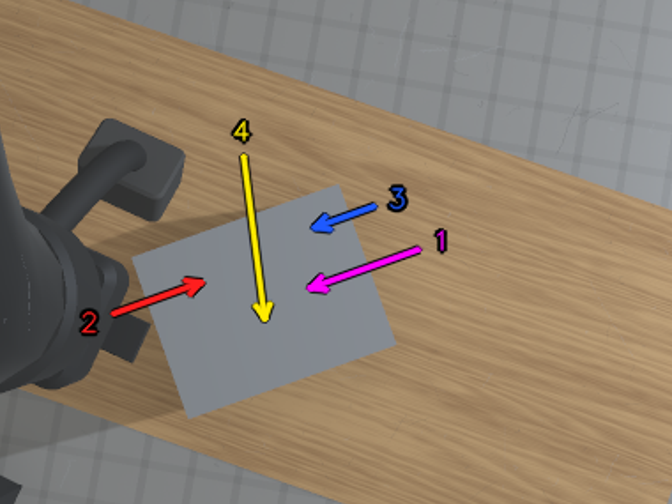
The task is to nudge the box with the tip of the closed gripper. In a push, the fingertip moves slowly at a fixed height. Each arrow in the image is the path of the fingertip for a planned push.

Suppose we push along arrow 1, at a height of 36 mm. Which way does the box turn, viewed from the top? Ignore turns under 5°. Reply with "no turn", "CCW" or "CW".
no turn
